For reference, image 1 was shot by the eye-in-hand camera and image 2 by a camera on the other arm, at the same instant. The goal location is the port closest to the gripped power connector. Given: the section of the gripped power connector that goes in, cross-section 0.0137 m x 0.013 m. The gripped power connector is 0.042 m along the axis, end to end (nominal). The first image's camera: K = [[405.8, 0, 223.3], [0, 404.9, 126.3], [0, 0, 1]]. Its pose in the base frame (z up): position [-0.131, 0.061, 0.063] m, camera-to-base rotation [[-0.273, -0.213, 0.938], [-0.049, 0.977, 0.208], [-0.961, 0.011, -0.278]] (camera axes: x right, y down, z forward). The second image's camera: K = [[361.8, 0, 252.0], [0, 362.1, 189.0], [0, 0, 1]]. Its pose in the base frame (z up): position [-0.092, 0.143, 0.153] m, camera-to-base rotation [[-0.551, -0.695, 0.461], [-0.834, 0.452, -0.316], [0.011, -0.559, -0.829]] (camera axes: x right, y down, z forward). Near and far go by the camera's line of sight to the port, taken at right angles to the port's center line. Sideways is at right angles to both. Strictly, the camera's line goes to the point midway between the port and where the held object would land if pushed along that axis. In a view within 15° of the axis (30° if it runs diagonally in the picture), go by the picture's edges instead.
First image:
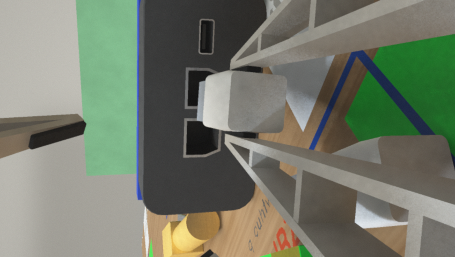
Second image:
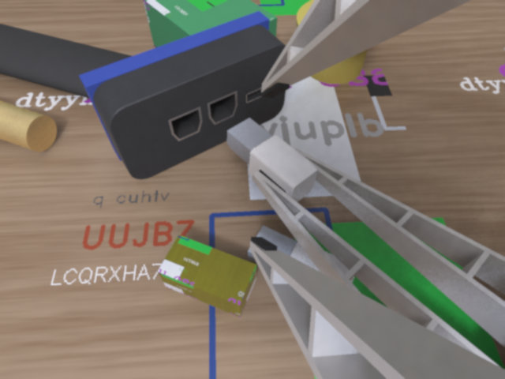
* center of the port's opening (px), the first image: (204, 88)
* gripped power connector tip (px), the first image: (215, 102)
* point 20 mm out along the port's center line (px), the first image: (217, 95)
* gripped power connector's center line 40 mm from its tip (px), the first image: (254, 102)
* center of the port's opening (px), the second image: (223, 109)
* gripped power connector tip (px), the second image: (237, 133)
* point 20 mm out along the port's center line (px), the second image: (244, 134)
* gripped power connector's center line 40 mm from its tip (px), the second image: (299, 185)
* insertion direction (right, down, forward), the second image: [-0.55, -0.70, 0.46]
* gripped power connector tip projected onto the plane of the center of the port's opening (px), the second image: (218, 111)
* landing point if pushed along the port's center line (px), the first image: (204, 95)

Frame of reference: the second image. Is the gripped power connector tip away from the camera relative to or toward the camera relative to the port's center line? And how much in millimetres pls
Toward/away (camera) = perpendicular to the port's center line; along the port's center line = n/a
toward, 1 mm

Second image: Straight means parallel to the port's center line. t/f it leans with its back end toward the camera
false

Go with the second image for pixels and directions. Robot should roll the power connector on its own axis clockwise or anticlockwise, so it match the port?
anticlockwise

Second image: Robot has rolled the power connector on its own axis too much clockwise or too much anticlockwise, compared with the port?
clockwise

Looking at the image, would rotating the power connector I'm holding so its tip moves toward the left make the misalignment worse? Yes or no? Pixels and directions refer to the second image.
Yes

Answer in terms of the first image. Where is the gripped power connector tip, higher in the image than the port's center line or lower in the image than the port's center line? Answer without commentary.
lower

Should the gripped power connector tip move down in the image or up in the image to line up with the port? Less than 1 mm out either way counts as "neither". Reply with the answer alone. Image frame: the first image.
up
